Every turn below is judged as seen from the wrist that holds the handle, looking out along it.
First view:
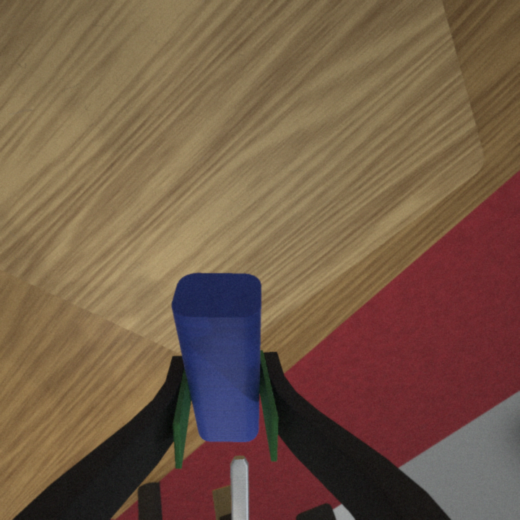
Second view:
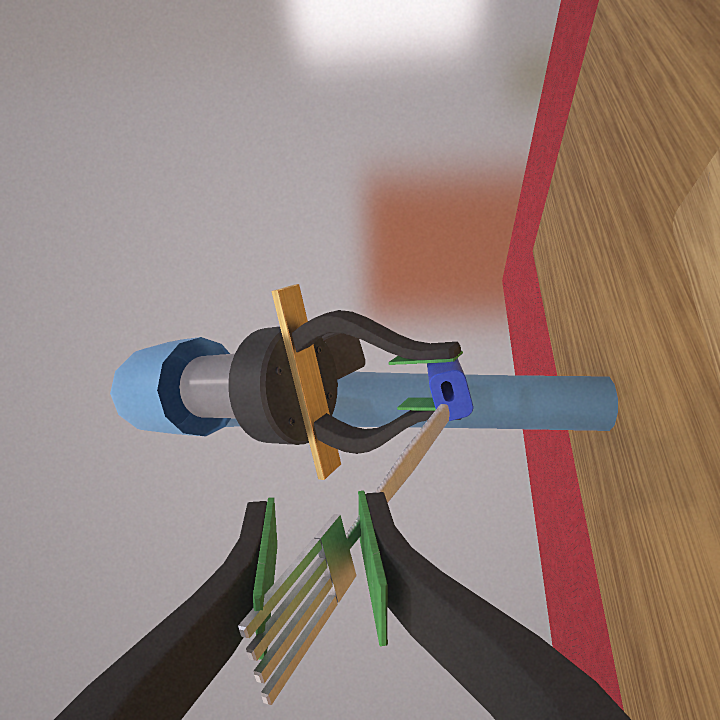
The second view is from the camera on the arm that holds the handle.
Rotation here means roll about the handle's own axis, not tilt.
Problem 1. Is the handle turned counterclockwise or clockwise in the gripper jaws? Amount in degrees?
14 degrees counterclockwise
